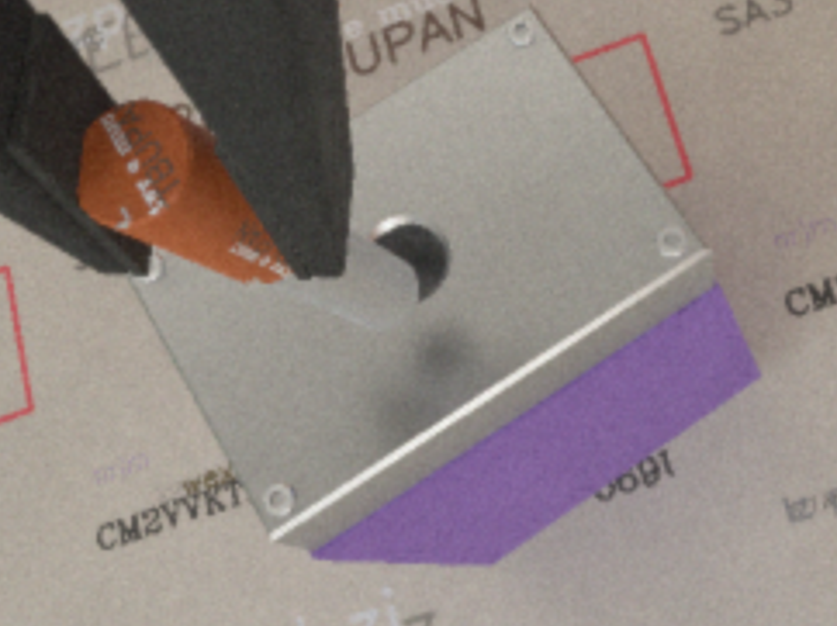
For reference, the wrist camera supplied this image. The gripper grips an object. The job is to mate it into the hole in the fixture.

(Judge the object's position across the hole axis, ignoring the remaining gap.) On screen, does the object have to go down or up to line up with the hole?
Up
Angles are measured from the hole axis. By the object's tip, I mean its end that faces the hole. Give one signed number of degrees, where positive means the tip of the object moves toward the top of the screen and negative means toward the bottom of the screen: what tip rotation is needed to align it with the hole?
-4
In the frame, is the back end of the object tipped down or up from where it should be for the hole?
down
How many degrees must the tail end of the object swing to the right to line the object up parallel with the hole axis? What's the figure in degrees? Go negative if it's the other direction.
+7
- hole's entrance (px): (404, 260)
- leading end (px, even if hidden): (387, 295)
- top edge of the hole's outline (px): (406, 221)
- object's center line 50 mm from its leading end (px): (243, 220)
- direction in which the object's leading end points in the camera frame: [0.22, 0.21, 0.95]
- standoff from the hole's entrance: 22 mm
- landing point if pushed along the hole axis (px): (418, 326)
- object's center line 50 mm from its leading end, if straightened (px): (288, 195)
